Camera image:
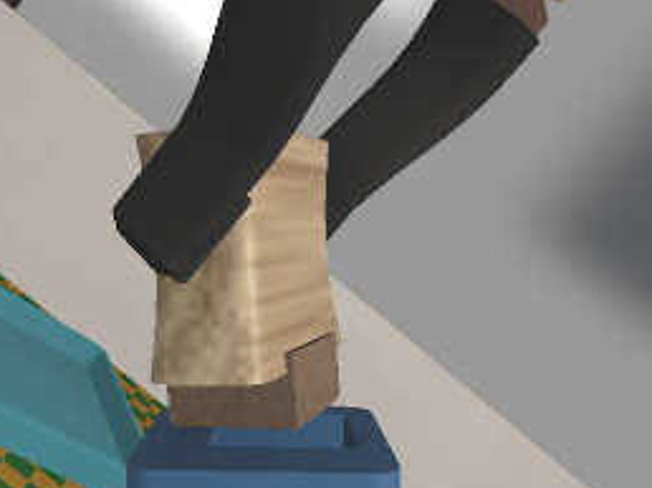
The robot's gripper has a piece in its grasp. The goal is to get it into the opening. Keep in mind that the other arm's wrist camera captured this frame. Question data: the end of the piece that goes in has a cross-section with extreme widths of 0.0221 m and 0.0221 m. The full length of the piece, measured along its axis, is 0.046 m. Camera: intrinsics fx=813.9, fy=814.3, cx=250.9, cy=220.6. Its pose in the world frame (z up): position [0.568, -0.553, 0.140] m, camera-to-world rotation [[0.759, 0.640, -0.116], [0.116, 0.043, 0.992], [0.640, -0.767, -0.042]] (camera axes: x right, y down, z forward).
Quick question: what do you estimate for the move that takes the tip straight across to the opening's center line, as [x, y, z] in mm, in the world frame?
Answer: [3.2, -0.6, 2.6]
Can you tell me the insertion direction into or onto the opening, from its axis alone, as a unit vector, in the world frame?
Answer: [0.64, 0.03, -0.77]
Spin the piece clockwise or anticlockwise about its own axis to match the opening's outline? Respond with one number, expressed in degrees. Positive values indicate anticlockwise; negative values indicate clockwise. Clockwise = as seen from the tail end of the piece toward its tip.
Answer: 21
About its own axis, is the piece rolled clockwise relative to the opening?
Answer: Yes
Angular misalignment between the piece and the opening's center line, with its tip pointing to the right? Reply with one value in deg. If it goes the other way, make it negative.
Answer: 4
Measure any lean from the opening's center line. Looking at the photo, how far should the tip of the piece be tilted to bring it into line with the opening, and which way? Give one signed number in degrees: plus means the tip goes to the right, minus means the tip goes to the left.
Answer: -4°
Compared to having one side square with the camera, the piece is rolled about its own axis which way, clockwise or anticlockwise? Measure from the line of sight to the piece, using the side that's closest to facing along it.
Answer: Clockwise
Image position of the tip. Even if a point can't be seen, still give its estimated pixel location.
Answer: (258, 412)
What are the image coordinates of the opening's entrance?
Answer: (282, 428)
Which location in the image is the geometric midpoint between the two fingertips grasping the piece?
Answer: (213, 253)
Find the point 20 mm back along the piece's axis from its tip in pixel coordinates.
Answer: (250, 294)
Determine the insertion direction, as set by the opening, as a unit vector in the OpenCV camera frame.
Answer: [-0.01, 1.00, -0.02]
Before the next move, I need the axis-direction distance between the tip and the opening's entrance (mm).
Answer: 2.5
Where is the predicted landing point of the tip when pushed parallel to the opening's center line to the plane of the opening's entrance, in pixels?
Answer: (258, 427)
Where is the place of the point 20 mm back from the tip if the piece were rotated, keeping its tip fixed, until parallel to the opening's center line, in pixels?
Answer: (259, 293)
